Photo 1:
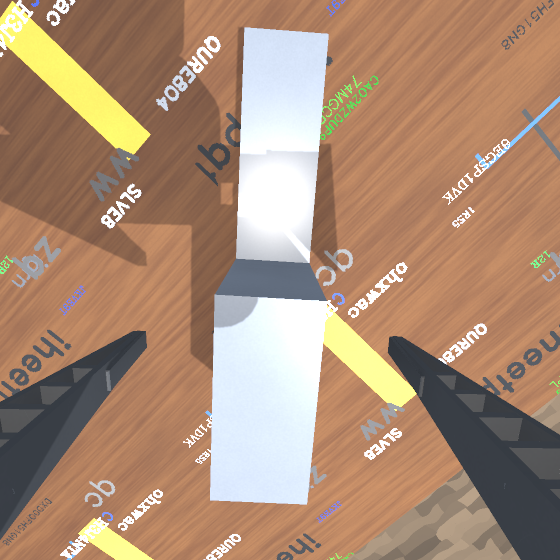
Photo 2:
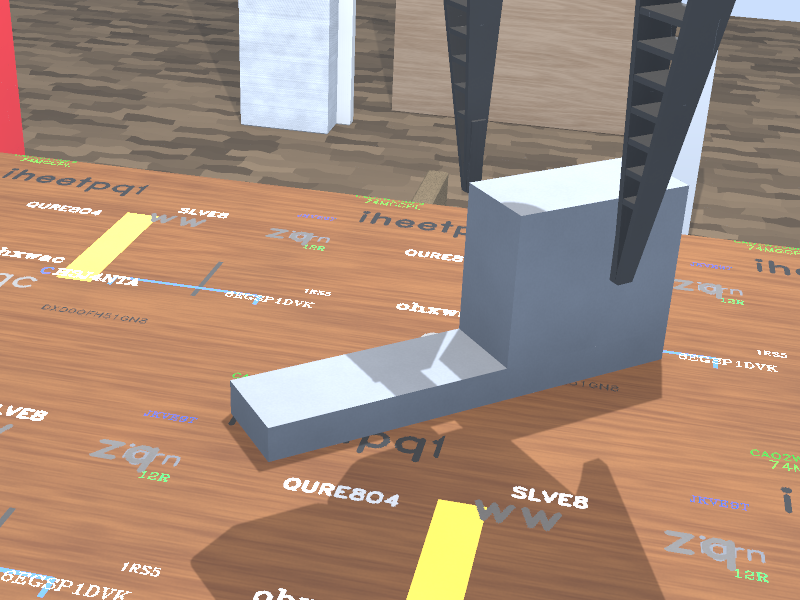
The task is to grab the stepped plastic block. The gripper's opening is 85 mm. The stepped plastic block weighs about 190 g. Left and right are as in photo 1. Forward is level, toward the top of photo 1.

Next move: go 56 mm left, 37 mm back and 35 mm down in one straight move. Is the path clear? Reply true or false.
false
